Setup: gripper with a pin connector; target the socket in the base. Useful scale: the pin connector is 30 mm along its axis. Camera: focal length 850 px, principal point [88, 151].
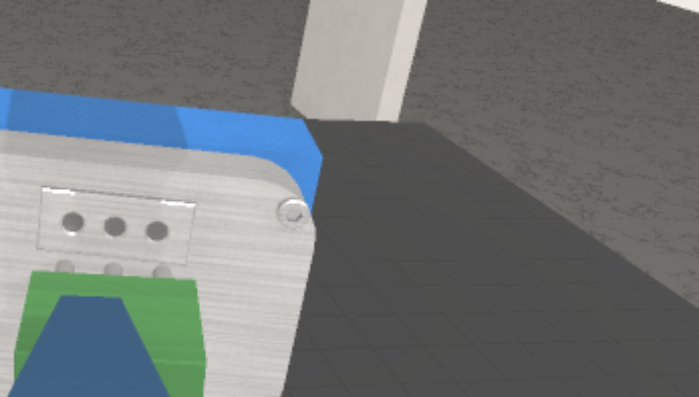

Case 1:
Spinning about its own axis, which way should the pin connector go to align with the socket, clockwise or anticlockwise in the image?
It should go clockwise.

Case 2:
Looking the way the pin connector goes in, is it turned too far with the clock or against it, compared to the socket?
Against it

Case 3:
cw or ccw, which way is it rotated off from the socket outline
ccw

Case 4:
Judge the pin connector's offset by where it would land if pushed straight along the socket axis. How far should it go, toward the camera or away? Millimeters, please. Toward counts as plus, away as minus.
-3.0 mm

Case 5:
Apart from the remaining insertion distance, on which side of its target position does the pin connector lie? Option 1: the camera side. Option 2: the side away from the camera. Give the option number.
1

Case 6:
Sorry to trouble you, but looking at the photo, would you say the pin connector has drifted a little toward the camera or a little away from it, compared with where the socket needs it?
toward
